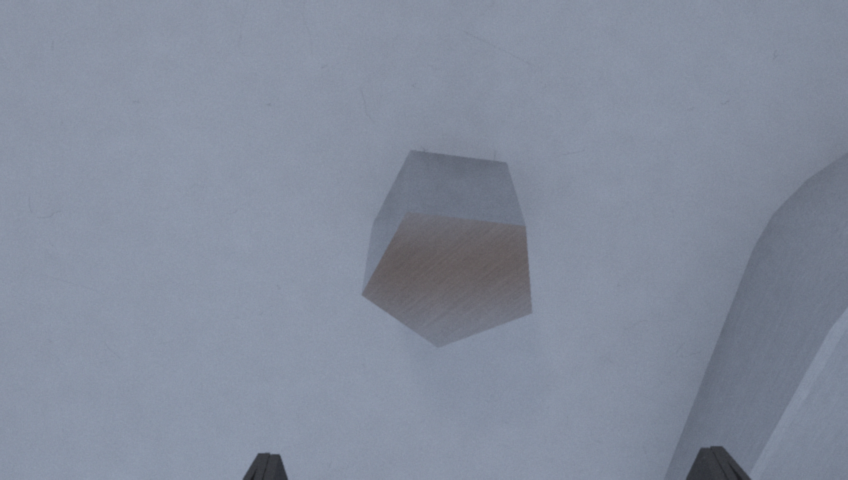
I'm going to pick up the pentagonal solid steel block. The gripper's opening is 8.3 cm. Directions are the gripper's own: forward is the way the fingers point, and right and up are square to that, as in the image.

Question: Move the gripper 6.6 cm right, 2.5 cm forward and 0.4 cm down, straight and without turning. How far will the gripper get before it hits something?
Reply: All the way
